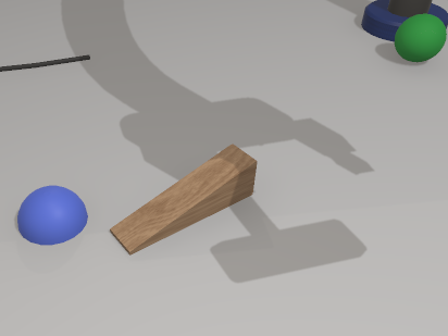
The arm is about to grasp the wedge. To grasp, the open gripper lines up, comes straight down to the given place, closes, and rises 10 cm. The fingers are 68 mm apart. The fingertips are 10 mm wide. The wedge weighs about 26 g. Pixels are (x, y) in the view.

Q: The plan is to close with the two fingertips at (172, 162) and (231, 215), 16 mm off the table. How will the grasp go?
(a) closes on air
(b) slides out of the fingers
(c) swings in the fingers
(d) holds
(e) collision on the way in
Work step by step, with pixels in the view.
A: Way in: clear.
The fingers overlap it by 5 mm from their tips.
Width at the pads: 25 mm
Once gripped, the pads press on it head-on.
Weight: about 26 g
Center of mass: (200, 193), 1 mm horizontally from the middle of where it's gripped
The pads can hold that.
Answer: d
